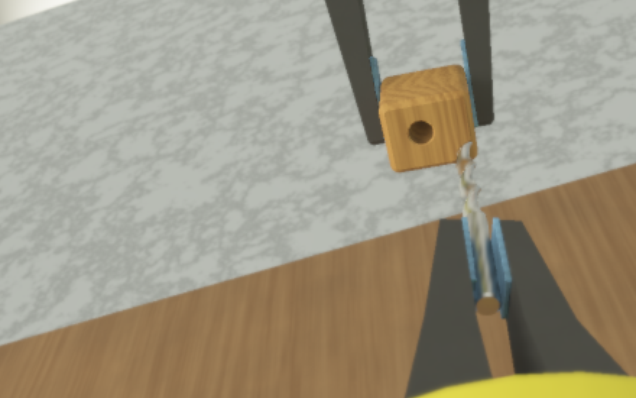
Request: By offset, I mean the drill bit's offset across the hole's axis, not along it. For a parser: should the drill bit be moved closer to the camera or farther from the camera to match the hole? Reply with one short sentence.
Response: It should be moved closer to the camera.

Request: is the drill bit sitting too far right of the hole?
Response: yes
